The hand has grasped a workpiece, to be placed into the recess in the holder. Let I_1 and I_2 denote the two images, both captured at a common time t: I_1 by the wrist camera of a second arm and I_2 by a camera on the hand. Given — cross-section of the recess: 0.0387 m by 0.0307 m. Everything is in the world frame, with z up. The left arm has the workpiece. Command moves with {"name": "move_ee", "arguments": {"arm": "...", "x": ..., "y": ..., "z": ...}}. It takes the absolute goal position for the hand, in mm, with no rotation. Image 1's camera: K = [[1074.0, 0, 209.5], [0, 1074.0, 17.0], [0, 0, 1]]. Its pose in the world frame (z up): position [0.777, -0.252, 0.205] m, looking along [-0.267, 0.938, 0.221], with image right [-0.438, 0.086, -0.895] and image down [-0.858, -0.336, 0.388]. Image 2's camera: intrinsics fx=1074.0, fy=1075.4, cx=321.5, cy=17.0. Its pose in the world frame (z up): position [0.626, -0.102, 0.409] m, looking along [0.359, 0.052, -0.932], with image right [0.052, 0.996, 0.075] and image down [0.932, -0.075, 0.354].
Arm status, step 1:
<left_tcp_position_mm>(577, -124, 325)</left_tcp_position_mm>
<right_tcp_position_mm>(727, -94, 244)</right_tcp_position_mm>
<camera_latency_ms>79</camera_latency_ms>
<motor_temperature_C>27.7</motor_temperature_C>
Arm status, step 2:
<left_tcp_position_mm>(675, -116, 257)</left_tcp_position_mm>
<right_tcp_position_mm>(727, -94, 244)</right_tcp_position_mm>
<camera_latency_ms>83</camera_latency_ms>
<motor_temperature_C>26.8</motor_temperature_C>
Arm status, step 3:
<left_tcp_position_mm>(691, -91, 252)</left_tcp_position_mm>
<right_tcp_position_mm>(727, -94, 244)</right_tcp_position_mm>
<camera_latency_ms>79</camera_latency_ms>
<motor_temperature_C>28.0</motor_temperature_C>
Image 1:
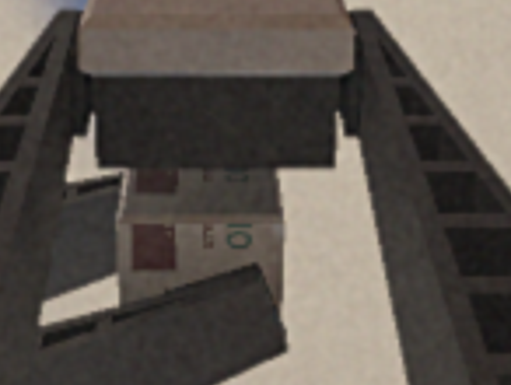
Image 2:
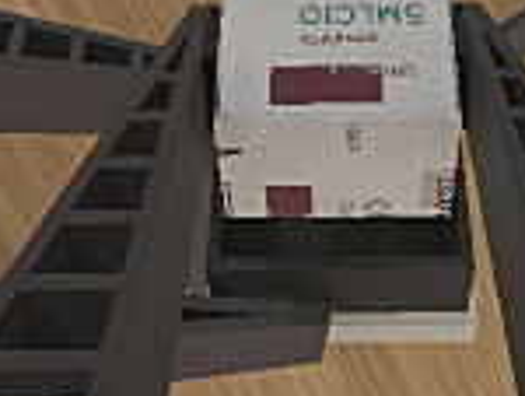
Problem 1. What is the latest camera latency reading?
79 ms

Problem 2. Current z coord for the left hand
252 mm
